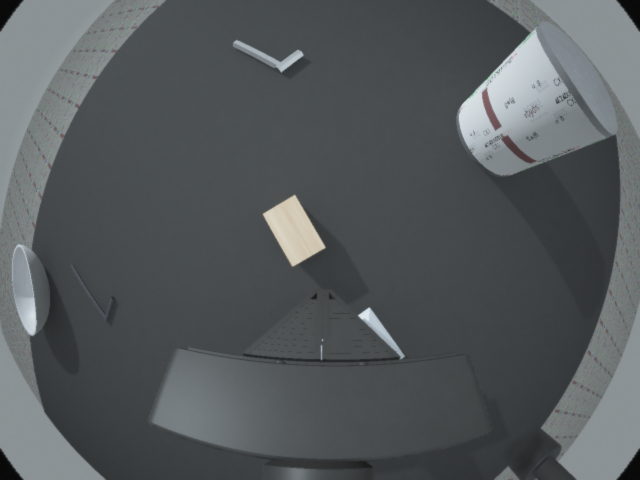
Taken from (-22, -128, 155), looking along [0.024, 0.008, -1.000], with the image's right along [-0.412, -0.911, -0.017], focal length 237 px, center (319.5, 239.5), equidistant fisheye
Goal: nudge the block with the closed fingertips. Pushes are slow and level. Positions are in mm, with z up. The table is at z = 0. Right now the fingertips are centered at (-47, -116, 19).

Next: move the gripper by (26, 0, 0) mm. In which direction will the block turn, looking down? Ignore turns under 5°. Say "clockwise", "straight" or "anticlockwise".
straight

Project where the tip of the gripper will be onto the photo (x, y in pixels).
(304, 252)

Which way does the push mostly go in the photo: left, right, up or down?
up
